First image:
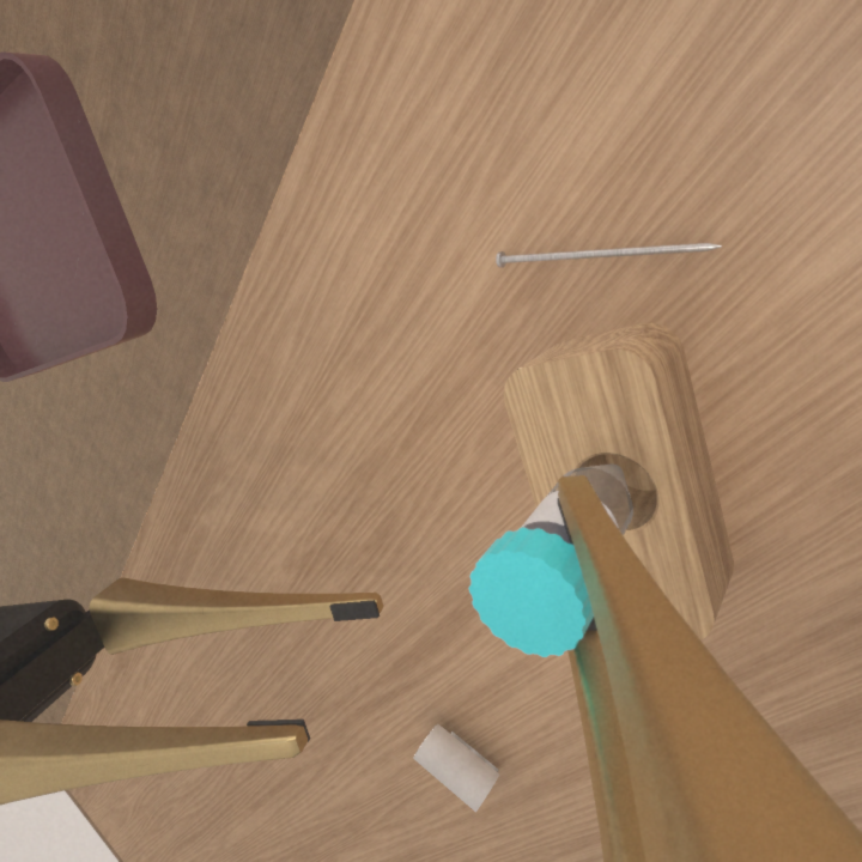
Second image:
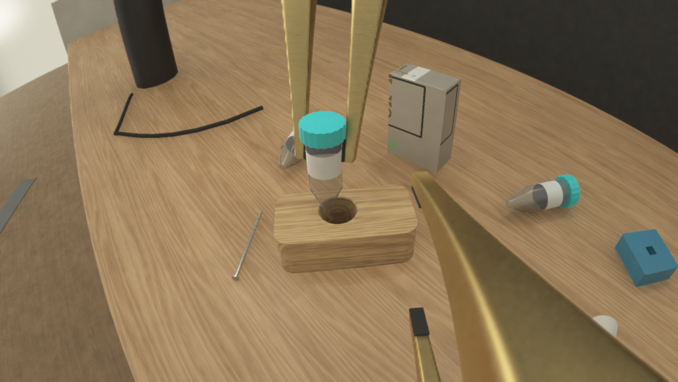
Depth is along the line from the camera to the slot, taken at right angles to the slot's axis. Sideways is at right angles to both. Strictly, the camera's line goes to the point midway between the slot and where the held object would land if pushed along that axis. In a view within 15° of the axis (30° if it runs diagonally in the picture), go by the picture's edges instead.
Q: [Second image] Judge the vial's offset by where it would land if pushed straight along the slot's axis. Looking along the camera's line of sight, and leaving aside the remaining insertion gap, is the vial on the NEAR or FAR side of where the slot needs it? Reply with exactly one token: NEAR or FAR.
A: FAR

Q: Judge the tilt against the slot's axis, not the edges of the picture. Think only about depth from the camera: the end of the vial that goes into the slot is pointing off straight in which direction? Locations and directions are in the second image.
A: Toward the camera

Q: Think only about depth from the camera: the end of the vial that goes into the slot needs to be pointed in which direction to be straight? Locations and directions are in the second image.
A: Away from the camera

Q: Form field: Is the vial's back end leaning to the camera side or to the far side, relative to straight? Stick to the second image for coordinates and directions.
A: The back end leans 2° to the far side.

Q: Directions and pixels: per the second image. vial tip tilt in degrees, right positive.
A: -2

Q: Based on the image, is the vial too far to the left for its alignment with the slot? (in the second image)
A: Yes

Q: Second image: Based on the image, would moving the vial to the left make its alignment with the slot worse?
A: Yes
